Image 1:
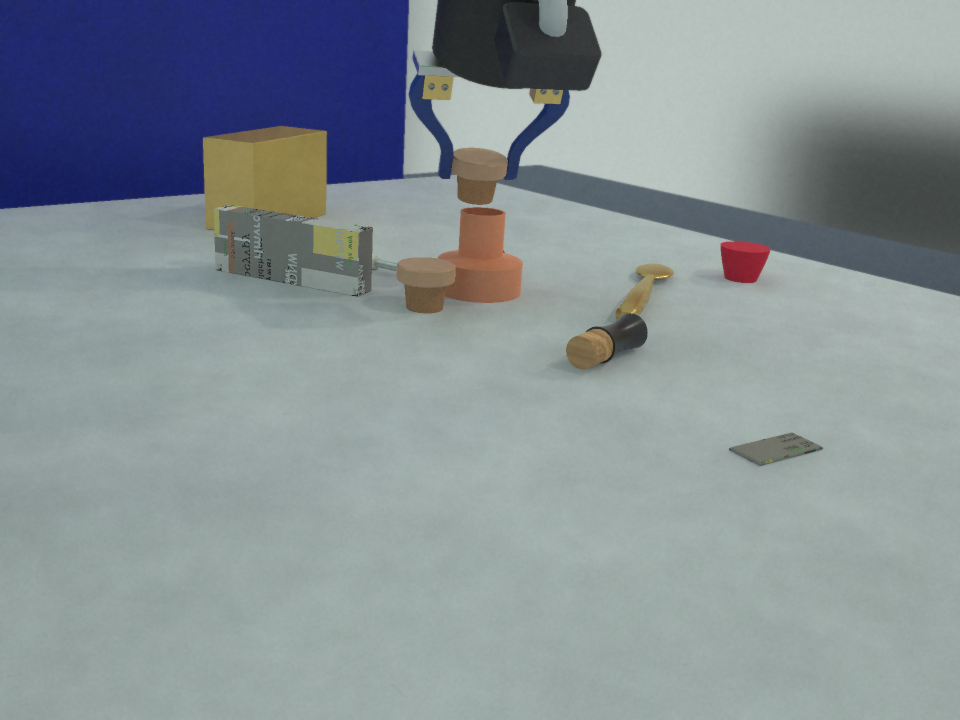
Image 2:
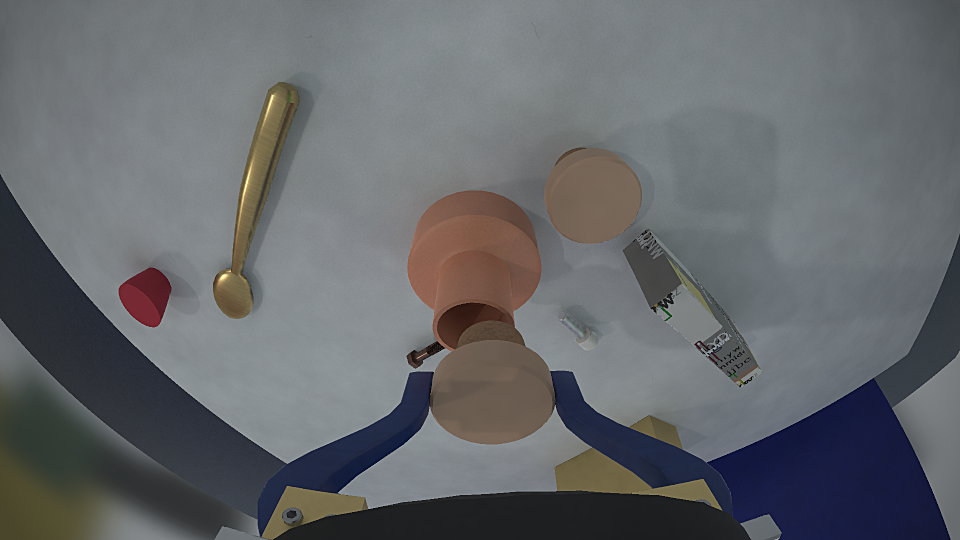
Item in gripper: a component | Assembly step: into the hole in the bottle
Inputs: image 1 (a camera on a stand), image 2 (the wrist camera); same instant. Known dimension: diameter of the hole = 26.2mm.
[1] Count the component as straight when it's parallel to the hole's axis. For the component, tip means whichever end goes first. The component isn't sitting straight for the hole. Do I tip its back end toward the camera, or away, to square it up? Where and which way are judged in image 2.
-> Away

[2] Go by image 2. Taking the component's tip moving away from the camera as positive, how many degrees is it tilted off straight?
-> 10°

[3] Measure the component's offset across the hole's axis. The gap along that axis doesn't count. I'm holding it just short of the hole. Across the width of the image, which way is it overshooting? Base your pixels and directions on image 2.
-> To the right.

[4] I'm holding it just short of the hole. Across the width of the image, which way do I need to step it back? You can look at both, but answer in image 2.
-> To the left.
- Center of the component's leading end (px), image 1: (474, 198)
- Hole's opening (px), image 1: (483, 211)
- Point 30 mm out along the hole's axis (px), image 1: (486, 165)
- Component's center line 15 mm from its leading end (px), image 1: (477, 176)
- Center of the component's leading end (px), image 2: (491, 347)
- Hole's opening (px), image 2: (473, 329)
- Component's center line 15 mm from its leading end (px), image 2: (491, 378)
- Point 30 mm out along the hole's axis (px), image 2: (472, 400)
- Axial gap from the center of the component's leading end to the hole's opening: 8.4 mm
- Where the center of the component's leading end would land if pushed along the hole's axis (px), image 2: (490, 329)
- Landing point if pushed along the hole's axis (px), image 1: (474, 211)
